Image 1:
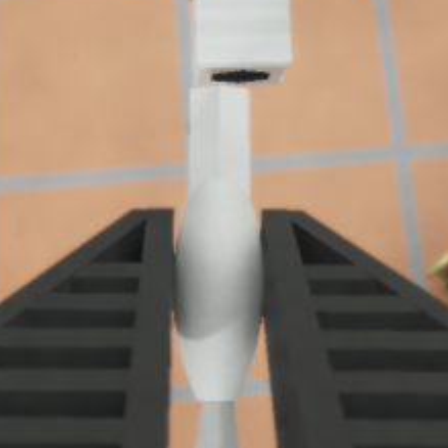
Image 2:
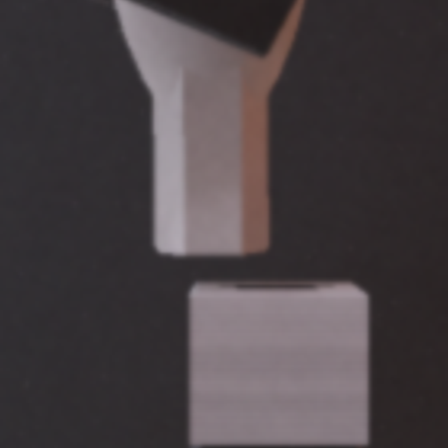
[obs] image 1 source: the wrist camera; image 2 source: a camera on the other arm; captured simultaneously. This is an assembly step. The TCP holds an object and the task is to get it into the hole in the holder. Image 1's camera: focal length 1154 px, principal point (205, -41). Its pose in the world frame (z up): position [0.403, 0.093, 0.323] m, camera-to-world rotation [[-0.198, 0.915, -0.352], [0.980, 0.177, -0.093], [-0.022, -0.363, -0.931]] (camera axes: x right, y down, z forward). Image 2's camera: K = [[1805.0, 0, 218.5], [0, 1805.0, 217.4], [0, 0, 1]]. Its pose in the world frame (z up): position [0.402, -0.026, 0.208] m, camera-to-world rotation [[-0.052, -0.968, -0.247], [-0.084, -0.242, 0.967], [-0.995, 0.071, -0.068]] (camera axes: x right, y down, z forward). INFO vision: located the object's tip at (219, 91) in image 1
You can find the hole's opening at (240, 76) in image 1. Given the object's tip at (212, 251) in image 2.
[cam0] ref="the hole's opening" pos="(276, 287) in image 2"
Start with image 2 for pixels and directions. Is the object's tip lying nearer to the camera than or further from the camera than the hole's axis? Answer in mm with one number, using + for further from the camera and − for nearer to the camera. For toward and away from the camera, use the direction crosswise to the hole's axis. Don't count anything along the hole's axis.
-2.9
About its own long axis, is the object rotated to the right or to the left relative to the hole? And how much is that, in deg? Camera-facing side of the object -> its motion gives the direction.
2 deg right
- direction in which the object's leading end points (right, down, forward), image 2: [0.01, 1.00, 0.06]
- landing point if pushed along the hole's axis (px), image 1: (218, 69)
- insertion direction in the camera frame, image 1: [-0.03, -0.95, 0.30]
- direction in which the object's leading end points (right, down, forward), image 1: [0.01, -0.95, 0.31]
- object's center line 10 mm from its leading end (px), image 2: (210, 95)
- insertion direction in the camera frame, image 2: [0.00, 1.00, 0.01]
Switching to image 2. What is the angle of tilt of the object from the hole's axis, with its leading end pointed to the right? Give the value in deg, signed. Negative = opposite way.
0
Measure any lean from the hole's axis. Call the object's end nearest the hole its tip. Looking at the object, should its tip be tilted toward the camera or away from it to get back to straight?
toward
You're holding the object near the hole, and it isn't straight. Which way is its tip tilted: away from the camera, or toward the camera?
away
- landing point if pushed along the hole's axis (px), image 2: (212, 289)
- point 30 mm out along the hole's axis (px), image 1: (252, 357)
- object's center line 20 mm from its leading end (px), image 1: (218, 282)
